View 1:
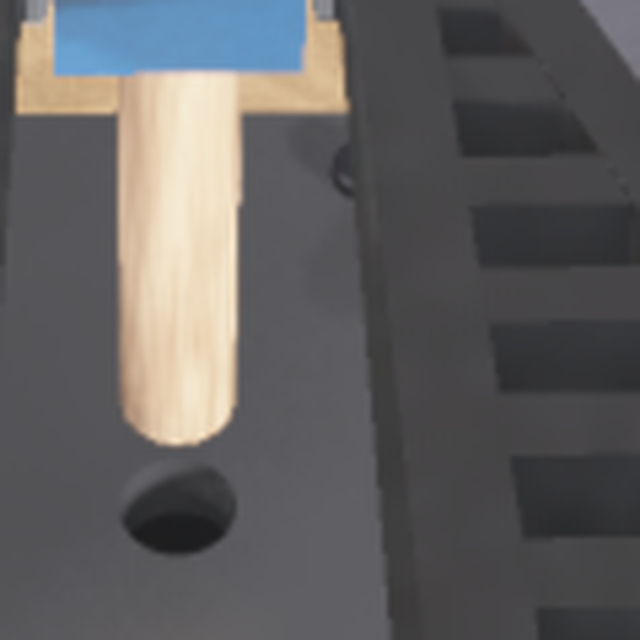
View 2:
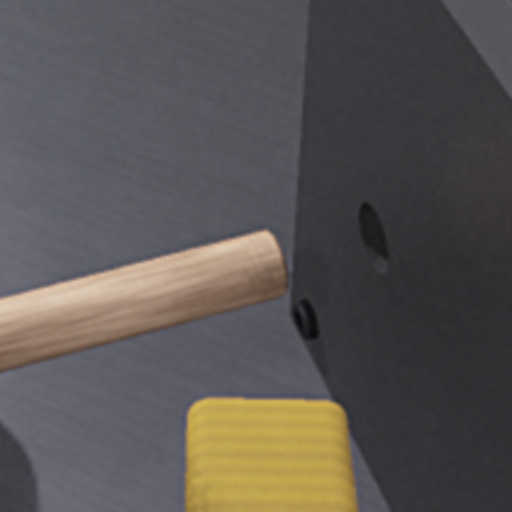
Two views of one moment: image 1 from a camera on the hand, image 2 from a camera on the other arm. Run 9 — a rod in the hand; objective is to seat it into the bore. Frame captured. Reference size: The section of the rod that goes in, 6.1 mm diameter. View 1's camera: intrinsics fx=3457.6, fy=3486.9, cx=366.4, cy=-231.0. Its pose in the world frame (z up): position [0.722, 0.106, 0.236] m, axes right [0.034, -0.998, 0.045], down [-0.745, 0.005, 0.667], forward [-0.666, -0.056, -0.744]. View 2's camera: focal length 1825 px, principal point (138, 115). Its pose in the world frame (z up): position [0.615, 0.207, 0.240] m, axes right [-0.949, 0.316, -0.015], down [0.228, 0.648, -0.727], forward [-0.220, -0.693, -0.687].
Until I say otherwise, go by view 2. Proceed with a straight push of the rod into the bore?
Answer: Yes. It's lined up and straight, so push it straight in.
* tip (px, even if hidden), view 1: (177, 402)
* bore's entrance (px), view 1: (178, 506)
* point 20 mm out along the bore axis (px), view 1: (177, 274)
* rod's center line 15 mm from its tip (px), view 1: (178, 218)
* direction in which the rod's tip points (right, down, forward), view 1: [-0.04, 0.75, 0.66]
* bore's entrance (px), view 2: (373, 237)
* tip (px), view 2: (278, 262)
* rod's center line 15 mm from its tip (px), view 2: (119, 304)
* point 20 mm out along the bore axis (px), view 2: (165, 292)
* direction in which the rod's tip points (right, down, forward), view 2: [0.95, -0.23, 0.21]
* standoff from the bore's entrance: 0.0093 m
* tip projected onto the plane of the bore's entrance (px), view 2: (373, 237)
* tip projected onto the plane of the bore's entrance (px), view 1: (178, 506)
